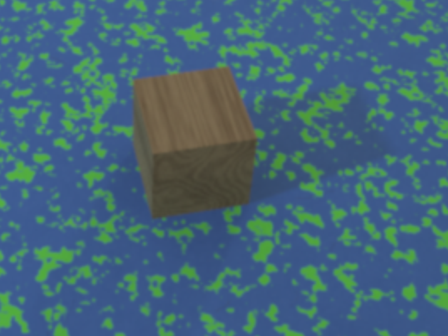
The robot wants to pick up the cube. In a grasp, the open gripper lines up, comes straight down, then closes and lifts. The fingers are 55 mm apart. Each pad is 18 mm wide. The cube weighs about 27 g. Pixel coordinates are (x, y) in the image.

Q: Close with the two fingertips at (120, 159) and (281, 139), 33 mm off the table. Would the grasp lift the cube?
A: Yes.
